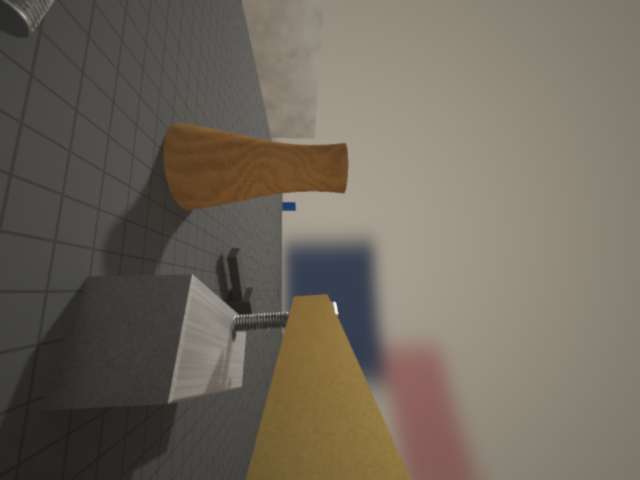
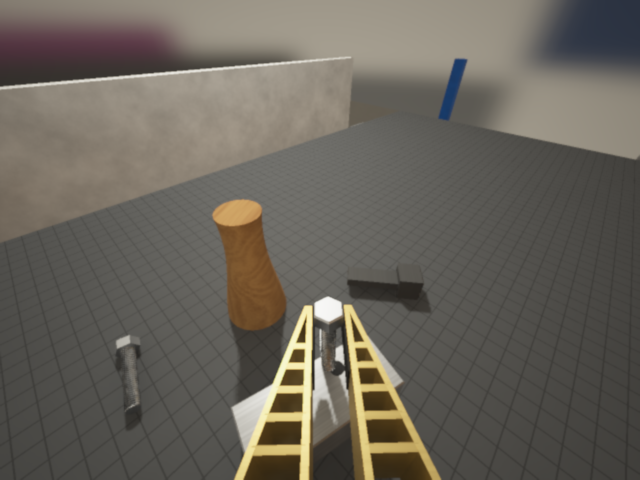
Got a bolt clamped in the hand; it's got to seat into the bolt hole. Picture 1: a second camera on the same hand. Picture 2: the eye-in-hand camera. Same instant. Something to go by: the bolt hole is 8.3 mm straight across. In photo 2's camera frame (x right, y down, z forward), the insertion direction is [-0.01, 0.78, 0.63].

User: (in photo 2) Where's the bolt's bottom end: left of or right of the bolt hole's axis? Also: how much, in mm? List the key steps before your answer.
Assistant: Tip at (328, 364), bolt hole at (336, 368)
Gap along the axis ≈ 0.3 mm
Pushed straight in, it lands at (328, 365)
Its miss has a component of 9.0 px left
Scale that way ≈ 1.87 px/mm
Offset = 9.0 / 1.87 = 4.8 mm
=> Left, 4.8 mm

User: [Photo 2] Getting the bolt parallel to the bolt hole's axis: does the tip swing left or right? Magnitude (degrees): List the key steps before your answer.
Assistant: Tip at (328, 364)
30 mm back along its center line: (328, 332)
If it were straight, that would be at (330, 334)
The difference has a component of 2.2 px left
At about 2.15 px/mm, that's 2.2 / 2.15 = 1.0 mm
Its rear end leans asin(1.0 / 30) = 2° that way, so its tip points right
=> Left, 2°
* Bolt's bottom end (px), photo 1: (234, 323)
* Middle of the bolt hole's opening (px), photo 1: (234, 333)
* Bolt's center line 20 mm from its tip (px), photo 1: (277, 320)
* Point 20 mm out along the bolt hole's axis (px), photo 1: (277, 331)
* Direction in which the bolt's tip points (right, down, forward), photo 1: [-1.00, 0.05, -0.07]
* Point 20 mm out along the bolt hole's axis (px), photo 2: (339, 348)
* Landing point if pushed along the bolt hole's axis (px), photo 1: (233, 323)

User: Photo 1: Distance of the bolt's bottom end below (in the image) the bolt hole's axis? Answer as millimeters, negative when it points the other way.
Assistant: -4.1

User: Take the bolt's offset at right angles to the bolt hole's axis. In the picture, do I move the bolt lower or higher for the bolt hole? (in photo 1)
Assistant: Move it lower in the picture.
